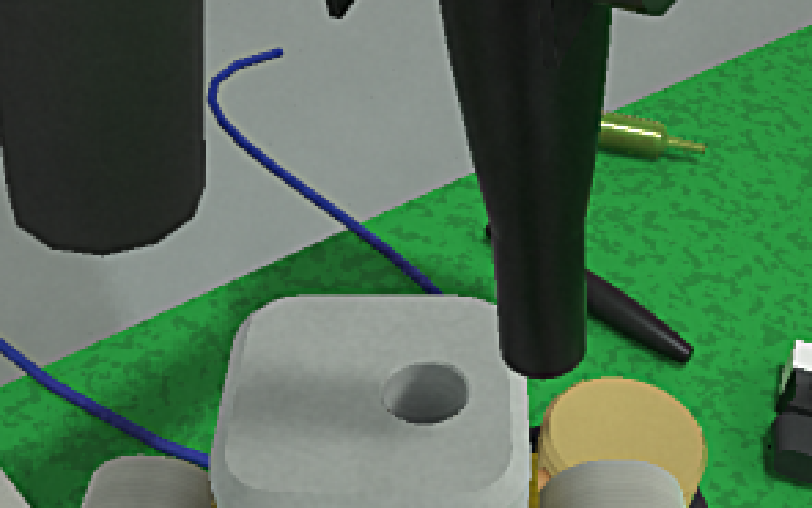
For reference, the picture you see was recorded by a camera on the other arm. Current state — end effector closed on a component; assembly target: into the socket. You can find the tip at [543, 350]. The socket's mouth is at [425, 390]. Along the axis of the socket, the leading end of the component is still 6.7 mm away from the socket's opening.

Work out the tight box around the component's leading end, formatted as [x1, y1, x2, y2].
[500, 321, 587, 381]

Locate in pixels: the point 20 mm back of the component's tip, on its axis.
[532, 109]

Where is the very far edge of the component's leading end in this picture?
[542, 321]

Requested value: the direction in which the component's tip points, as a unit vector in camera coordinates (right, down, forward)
[0.08, 0.79, 0.61]

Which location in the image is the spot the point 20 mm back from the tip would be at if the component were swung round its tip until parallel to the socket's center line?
[558, 111]

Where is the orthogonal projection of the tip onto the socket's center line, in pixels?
[423, 327]

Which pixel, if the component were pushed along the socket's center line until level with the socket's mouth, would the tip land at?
[539, 413]

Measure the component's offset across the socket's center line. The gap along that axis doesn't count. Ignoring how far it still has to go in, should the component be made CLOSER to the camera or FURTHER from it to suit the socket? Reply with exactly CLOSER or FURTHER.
FURTHER

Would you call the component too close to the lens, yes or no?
Yes

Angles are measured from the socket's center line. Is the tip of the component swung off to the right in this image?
Yes.

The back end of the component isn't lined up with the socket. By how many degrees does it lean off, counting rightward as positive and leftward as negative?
-4.6°
